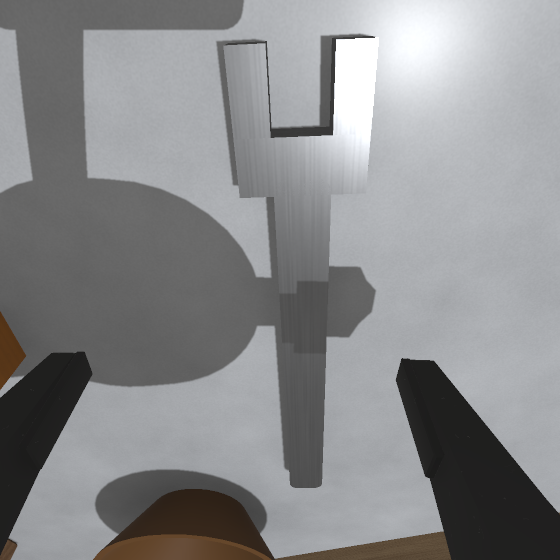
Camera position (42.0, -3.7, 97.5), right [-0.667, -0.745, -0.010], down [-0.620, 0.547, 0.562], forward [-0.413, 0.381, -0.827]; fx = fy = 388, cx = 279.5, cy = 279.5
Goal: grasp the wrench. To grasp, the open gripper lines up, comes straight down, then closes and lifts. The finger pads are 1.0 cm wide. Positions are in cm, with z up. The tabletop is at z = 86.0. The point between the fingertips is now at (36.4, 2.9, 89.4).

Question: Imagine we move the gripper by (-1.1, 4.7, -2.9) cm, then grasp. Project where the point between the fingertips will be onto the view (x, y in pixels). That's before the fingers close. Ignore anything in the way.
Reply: (187, 378)

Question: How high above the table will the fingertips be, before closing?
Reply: 0.4 cm

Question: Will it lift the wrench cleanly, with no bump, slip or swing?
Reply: No.

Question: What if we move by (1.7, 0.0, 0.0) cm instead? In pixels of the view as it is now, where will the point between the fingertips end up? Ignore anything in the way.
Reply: (200, 332)

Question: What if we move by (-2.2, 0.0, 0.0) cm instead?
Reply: (291, 401)
